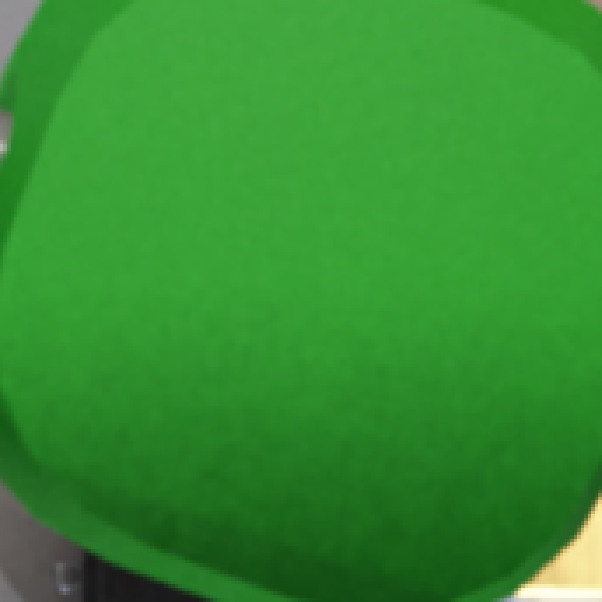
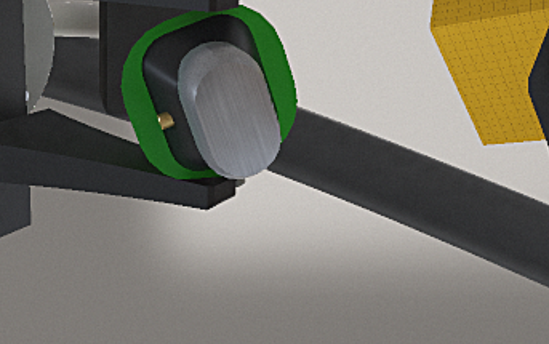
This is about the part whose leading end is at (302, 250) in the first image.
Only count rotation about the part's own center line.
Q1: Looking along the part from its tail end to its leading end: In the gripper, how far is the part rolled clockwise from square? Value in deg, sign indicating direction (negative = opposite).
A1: 19
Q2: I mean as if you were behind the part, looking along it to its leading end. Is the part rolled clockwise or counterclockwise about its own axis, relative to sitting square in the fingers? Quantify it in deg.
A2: clockwise, 19°
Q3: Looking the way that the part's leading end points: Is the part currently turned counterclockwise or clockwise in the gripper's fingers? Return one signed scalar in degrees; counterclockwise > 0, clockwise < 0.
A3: -19
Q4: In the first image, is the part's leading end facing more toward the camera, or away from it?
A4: away
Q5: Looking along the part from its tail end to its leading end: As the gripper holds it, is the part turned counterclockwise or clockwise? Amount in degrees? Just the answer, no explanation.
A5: clockwise, 19°
